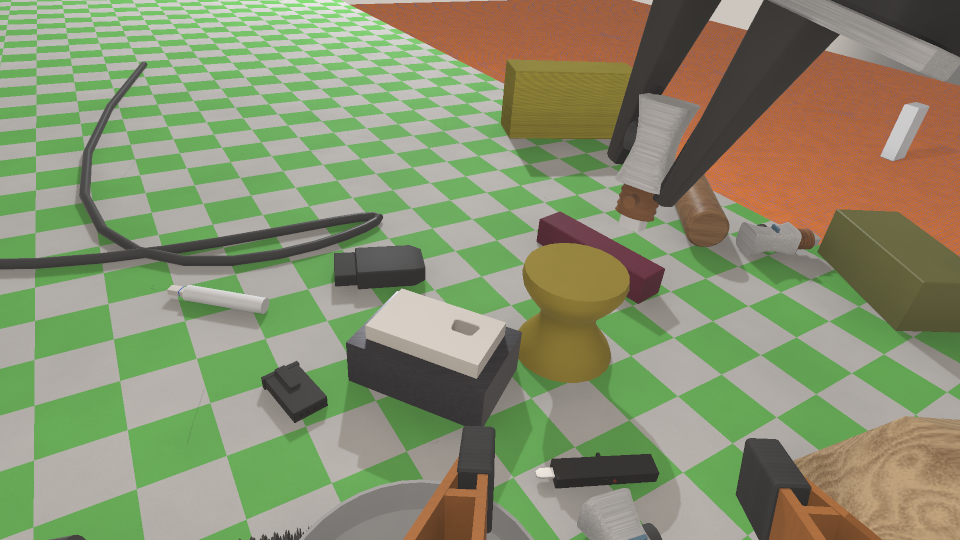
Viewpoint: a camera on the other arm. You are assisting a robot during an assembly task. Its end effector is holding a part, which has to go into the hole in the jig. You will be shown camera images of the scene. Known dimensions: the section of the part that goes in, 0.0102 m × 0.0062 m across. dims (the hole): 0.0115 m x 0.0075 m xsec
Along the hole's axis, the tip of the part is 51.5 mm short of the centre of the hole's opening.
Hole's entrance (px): (464, 327)
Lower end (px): (630, 226)
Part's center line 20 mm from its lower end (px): (645, 177)
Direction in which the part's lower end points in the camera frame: [-0.17, 0.88, 0.45]
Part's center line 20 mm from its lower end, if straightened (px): (641, 179)
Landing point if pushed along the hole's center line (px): (605, 331)
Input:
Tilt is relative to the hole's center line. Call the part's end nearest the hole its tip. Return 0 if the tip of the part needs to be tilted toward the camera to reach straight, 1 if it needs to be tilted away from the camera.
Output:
1
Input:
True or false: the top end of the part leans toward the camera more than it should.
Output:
False
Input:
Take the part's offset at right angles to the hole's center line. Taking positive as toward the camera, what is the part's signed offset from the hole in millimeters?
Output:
-13.4 mm
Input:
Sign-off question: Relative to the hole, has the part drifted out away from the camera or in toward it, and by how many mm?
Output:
Out away from the camera, 13.4 mm
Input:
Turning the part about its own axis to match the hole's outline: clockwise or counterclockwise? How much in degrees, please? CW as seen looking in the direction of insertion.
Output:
13° counterclockwise
